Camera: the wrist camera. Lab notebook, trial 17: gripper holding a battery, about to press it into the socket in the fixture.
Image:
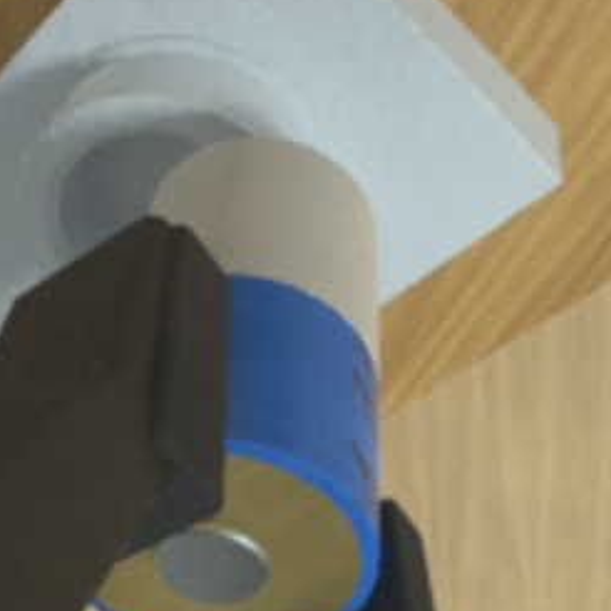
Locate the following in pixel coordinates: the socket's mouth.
[157, 233]
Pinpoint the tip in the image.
[261, 237]
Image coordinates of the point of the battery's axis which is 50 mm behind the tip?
[224, 483]
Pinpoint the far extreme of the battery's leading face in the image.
[224, 322]
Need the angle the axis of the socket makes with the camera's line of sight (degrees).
37°
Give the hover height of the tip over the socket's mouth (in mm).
10.7 mm
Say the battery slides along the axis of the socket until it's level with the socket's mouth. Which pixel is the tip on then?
[274, 199]
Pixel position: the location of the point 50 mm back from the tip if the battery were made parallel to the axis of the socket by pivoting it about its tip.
[177, 491]
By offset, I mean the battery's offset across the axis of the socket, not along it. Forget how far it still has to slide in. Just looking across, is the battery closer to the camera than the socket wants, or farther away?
closer
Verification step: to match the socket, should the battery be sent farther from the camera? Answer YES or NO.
YES
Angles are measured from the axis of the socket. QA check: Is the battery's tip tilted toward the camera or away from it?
The tip is tilted 4° away from the camera.
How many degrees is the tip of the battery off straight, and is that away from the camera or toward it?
4°, away from the camera
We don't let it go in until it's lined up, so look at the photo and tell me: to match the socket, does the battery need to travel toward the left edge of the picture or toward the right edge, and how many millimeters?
Toward the left edge, 14.8 mm
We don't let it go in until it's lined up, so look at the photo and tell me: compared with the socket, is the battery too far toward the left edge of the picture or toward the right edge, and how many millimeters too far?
Toward the right edge, 14.8 mm
